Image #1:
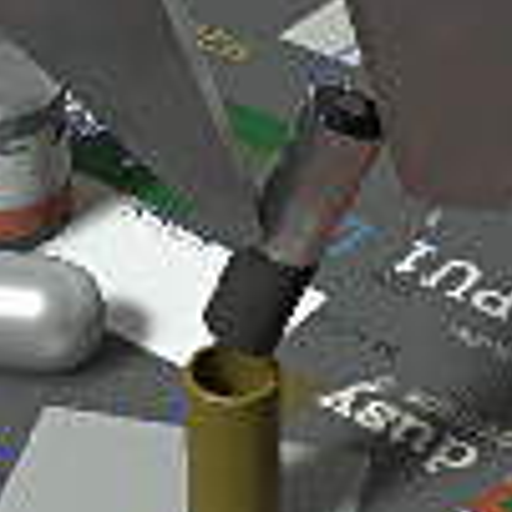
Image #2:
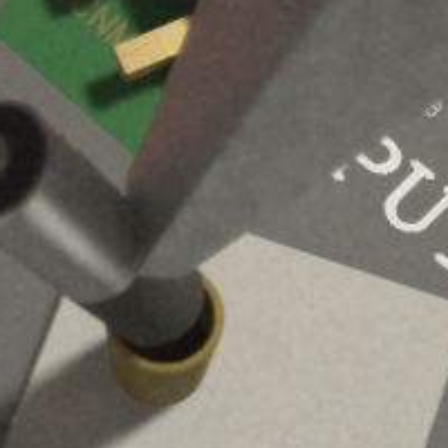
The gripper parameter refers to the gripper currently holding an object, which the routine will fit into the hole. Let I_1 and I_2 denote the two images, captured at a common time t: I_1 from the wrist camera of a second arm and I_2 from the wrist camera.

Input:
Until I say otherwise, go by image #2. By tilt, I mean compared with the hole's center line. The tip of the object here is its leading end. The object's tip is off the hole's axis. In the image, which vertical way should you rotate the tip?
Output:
Up

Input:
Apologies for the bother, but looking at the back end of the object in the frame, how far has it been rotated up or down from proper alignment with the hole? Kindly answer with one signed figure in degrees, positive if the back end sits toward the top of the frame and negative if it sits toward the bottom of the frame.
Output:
+6°

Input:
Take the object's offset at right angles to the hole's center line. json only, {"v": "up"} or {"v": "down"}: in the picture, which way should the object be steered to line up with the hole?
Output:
{"v": "down"}

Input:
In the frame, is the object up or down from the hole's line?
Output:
It's up from the line in the frame.

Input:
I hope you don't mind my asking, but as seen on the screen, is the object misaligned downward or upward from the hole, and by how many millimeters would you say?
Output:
Upward, 1 mm

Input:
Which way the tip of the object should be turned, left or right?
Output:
It should be turned to the left.

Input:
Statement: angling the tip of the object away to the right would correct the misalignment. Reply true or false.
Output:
false

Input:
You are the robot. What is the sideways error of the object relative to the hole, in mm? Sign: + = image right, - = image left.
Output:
-1 mm

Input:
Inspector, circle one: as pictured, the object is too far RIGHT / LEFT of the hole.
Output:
Left
